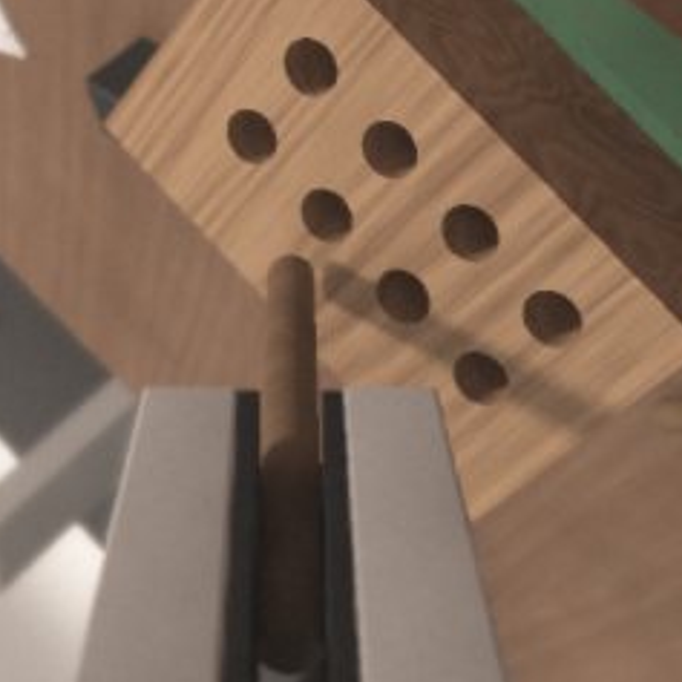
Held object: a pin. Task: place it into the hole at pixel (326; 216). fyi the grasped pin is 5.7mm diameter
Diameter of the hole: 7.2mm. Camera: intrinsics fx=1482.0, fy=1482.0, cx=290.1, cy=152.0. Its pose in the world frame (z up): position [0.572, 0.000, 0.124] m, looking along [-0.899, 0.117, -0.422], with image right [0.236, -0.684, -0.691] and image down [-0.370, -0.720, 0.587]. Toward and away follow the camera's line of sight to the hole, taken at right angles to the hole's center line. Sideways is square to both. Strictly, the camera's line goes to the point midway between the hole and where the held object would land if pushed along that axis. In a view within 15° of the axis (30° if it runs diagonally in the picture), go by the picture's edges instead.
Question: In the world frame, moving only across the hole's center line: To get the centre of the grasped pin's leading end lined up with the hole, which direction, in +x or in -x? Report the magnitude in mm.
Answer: +x, 7 mm
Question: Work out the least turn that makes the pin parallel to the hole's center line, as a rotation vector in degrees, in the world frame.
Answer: [-21, -18, 11]
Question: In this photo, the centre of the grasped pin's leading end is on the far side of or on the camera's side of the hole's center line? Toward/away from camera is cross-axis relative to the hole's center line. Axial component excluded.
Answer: far side
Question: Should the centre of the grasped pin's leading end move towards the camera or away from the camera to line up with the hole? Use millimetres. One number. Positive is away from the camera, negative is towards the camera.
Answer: -7
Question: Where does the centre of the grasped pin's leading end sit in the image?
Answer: [290, 274]
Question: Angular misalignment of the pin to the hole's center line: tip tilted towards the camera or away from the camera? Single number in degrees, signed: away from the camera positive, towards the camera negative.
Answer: 22
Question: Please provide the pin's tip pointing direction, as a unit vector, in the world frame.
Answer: [-0.67, 0.40, -0.62]
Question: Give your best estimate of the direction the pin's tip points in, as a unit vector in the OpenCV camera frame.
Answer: [0.00, -0.41, 0.91]
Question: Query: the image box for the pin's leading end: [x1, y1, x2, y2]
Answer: [267, 253, 314, 295]
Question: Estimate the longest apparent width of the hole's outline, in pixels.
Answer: 60 px
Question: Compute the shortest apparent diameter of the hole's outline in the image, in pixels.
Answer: 47 px
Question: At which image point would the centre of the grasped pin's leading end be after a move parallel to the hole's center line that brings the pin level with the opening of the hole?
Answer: [304, 263]
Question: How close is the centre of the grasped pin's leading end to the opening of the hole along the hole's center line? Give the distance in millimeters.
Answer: 3 mm
